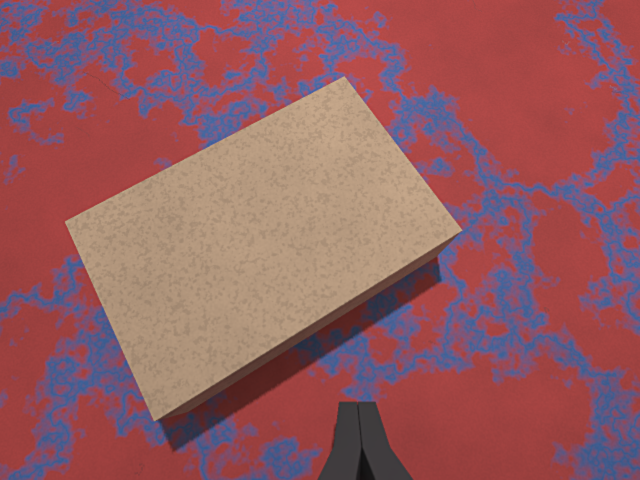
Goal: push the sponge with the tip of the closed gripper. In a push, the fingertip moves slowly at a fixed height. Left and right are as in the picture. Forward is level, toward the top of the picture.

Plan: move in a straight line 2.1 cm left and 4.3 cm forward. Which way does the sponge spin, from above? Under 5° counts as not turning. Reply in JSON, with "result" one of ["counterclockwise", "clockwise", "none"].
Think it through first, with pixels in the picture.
The push goes from (356, 419) to (289, 281).
In the picture, it goes mostly up.
The center of mass is at (268, 240).
The push's line passes through the center of mass.
Pushing up, through the center of mass, slides it with almost no turn.
Answer: {"result": "none"}

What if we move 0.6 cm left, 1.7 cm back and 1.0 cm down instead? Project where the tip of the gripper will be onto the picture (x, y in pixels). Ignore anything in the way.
(335, 474)

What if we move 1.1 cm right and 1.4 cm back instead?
(396, 469)

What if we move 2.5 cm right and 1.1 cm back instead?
(443, 460)
